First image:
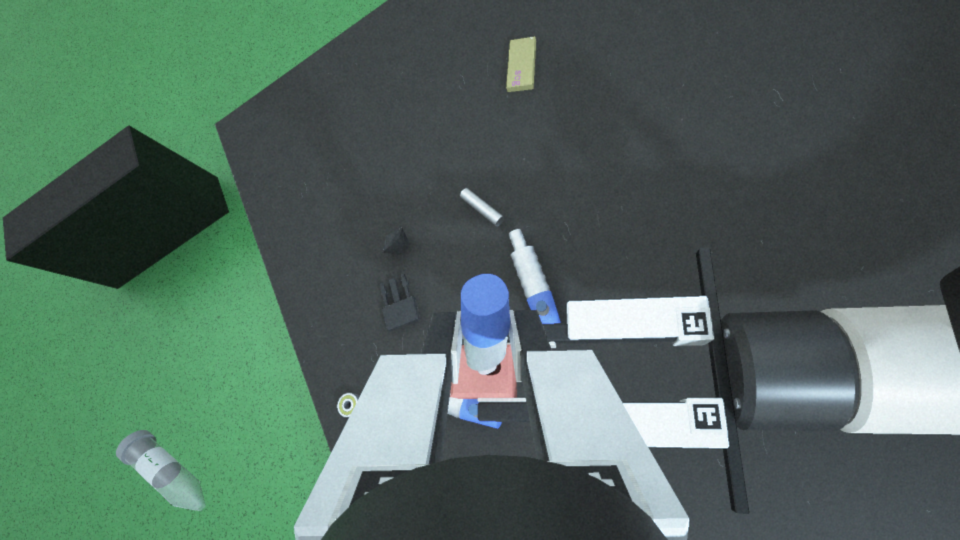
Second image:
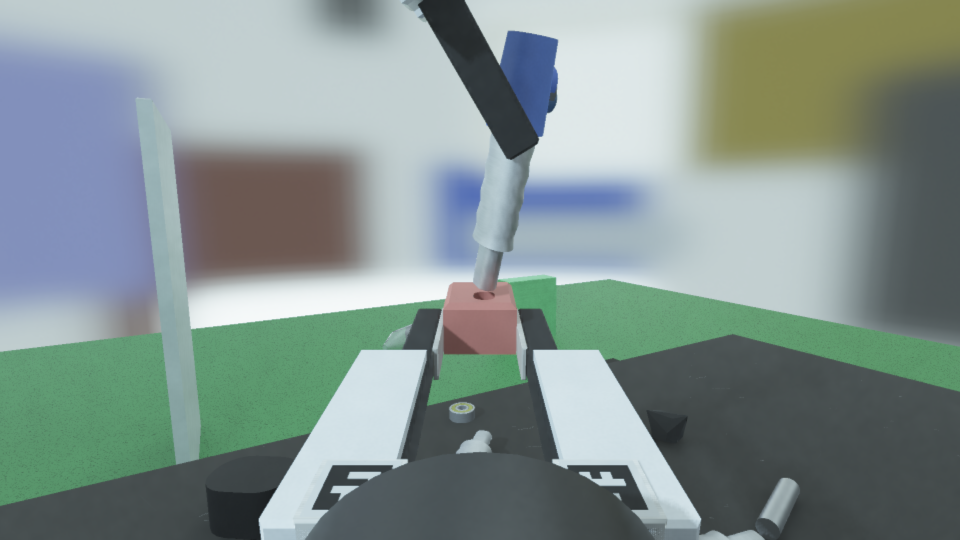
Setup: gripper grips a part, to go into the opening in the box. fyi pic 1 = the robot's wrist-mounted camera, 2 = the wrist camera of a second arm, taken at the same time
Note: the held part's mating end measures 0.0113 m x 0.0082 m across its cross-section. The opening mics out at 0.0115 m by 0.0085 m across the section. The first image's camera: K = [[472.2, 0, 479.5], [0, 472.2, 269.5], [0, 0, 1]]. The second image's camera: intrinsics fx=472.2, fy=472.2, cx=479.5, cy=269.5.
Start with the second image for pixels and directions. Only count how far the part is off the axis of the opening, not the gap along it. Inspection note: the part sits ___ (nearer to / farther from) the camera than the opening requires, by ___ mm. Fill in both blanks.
Farther from, 1 mm
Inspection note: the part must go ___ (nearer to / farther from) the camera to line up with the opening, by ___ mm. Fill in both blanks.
Nearer to, 1 mm
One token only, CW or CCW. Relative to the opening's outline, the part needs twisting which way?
CW
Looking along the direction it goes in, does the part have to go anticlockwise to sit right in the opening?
No
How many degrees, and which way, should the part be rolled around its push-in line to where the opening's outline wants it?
28° clockwise.
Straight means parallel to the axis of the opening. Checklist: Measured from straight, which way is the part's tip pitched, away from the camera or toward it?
The tip is pitched 10° away from the camera.
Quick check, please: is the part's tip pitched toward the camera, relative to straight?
No
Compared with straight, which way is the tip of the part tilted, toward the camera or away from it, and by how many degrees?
Away from the camera, 10°
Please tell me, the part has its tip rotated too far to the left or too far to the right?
Too far to the left.
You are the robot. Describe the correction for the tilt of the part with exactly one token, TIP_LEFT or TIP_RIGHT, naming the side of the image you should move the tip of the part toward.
TIP_RIGHT
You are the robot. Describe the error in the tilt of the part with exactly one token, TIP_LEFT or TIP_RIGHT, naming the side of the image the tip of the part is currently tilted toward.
TIP_LEFT
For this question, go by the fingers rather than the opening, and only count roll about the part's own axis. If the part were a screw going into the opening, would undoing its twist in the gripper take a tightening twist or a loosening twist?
It would take a tightening twist of 25 degrees.
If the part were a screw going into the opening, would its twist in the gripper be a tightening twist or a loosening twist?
It would be a loosening twist of 25 degrees.
